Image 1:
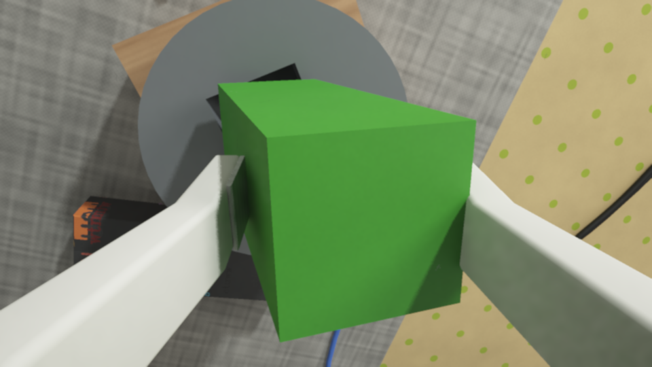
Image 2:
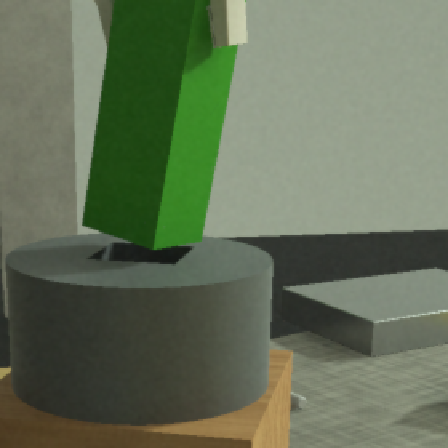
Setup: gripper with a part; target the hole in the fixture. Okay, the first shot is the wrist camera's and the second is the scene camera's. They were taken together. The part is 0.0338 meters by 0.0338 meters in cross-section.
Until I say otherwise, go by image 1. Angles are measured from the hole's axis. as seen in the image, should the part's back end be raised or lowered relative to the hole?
it should be lowered.
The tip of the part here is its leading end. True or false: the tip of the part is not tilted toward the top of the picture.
True
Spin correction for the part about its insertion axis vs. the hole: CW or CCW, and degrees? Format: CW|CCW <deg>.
CCW 20
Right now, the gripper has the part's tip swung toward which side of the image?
Left
